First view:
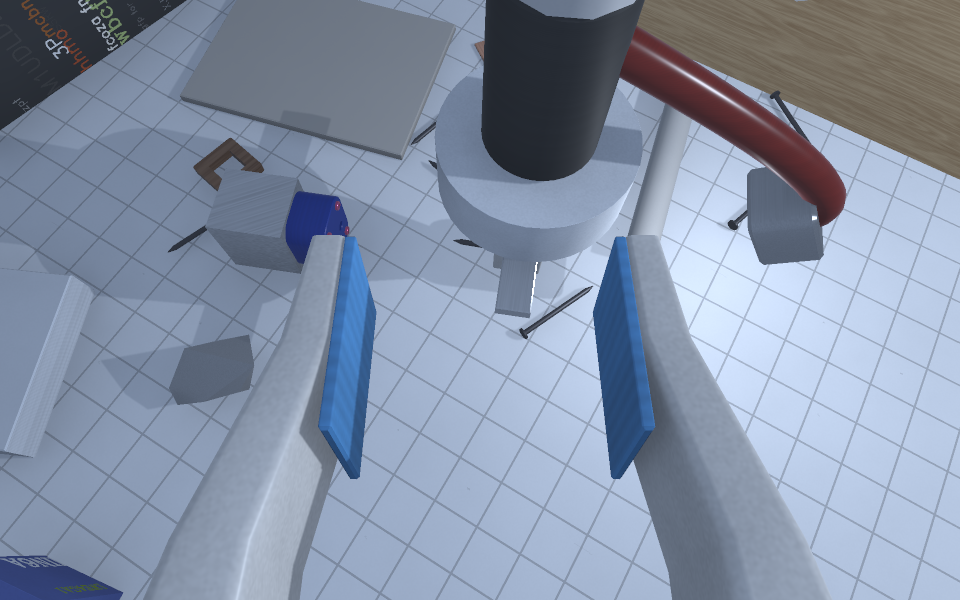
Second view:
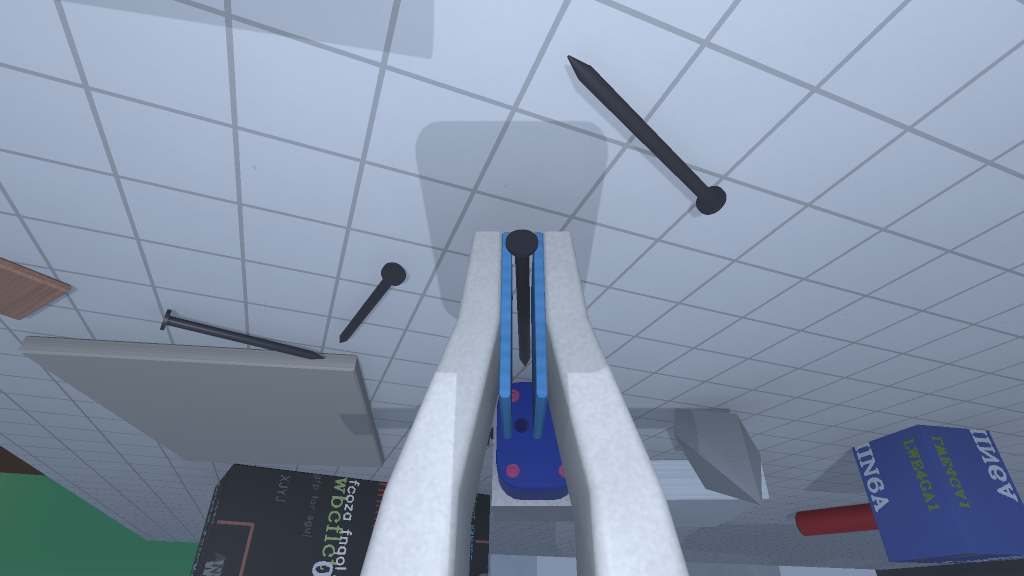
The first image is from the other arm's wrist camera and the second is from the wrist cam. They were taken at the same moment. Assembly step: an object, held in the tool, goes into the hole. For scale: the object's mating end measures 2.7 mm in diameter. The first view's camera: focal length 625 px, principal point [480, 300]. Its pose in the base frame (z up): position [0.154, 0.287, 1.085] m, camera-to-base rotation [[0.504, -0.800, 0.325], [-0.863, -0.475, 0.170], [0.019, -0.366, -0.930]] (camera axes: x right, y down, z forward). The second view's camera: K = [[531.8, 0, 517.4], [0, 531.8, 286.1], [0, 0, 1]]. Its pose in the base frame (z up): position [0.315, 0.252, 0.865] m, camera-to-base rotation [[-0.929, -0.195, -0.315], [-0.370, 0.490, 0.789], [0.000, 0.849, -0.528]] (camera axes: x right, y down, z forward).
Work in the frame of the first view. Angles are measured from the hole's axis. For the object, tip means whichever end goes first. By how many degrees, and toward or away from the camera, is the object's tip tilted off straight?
6 degrees, toward the camera.
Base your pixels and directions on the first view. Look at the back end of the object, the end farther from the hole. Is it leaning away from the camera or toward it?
Away
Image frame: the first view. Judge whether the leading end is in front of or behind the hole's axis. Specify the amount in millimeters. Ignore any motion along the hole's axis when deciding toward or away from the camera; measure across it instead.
in front, 2.9 mm
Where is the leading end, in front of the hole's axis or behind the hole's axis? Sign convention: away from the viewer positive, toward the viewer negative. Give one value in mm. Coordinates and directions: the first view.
-2.9
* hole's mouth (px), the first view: [341, 225]
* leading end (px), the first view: [453, 240]
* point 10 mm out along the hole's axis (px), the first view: [360, 228]
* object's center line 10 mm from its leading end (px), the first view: [473, 243]
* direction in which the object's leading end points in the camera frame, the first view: [-0.98, -0.16, -0.07]
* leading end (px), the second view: [525, 365]
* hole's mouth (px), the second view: [521, 424]
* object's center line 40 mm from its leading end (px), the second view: [522, 257]
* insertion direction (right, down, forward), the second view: [0.00, 0.53, 0.85]
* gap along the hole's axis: 56.2 mm
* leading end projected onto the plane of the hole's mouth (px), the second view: [523, 433]
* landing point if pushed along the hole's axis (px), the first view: [339, 224]
